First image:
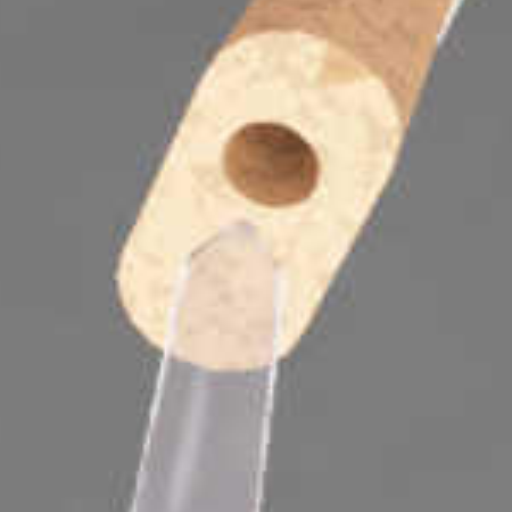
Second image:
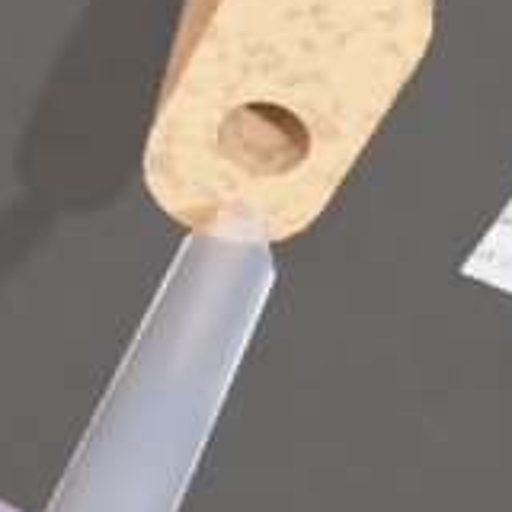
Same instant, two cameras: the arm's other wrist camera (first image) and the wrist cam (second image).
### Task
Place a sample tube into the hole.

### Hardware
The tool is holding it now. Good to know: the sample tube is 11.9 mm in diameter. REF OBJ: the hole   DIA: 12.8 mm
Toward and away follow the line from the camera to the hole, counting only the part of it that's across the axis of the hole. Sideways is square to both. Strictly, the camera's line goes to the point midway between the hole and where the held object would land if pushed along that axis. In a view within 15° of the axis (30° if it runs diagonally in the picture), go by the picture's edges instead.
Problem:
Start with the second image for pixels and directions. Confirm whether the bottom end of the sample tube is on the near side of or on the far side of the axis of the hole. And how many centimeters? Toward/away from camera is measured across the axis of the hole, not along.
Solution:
0.00 cm

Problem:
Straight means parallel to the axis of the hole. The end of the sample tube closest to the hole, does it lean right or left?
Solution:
It leans right.

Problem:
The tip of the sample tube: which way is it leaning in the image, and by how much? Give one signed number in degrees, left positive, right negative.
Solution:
-9°

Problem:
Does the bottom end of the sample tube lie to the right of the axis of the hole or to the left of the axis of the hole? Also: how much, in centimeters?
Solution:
left, 0.02 cm

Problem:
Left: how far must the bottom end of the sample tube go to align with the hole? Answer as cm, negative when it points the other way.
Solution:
-0.02

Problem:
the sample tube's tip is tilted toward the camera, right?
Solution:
no
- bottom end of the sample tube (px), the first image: (241, 229)
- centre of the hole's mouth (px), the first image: (271, 165)
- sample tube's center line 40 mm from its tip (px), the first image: (205, 452)
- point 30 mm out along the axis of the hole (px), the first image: (210, 287)
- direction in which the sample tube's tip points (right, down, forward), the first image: [-0.10, -0.60, 0.79]
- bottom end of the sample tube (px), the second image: (249, 216)
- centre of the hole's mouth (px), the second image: (264, 139)
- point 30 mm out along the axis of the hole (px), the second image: (239, 285)
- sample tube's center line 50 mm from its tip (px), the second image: (122, 489)
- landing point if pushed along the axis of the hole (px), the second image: (262, 139)
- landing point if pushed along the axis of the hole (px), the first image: (272, 165)
